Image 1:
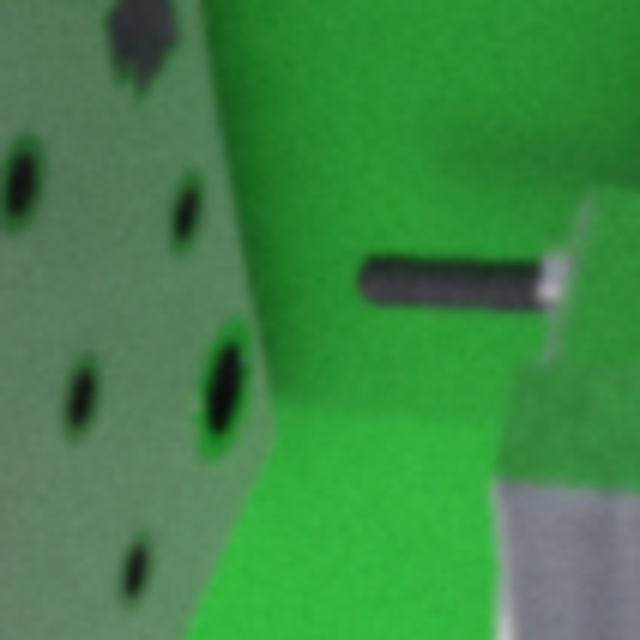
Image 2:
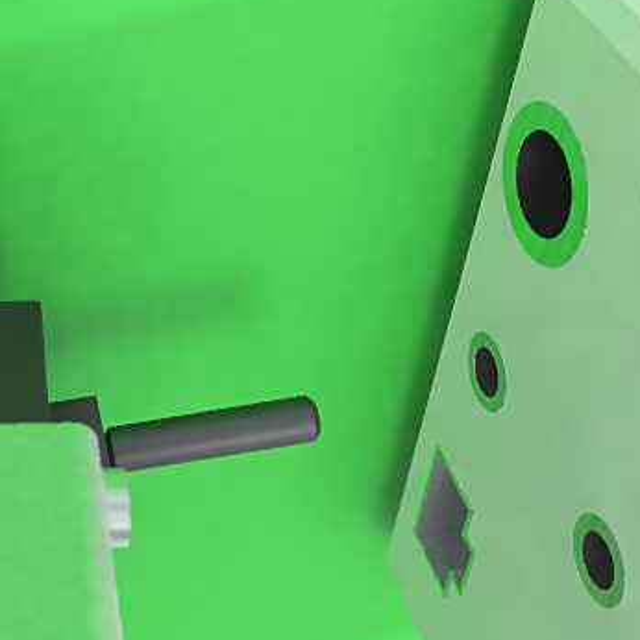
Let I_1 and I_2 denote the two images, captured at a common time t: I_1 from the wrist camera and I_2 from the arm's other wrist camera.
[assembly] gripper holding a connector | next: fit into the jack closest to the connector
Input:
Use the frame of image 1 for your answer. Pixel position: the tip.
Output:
(363, 279)
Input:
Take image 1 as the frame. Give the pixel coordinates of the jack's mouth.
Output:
(186, 213)
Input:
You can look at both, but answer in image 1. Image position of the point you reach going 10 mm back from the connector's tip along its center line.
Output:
(488, 285)
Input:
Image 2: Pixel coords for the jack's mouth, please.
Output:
(486, 372)
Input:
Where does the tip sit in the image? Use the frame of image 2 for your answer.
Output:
(316, 417)
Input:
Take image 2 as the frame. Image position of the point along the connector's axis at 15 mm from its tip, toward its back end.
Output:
(140, 445)
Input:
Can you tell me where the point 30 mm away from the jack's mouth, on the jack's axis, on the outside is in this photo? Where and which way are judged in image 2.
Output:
(148, 409)
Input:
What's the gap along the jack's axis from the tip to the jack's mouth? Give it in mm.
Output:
16.3 mm
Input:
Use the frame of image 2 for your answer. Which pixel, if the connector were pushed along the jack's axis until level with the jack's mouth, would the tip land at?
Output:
(502, 396)
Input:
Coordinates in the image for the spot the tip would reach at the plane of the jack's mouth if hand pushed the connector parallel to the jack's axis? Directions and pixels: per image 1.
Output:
(171, 241)
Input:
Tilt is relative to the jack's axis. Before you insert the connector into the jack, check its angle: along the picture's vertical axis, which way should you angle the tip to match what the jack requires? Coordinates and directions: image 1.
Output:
Up
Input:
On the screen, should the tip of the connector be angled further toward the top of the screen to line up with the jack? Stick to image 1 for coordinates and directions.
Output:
Yes
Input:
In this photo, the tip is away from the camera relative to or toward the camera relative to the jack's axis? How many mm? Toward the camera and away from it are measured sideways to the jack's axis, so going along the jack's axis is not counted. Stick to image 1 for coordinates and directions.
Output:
toward, 2.0 mm
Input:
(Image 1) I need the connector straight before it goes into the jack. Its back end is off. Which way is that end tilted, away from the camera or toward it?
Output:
Toward the camera.
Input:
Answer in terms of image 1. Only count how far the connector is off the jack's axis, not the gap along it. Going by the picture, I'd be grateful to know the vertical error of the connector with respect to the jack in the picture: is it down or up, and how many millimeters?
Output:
Down, 2.4 mm
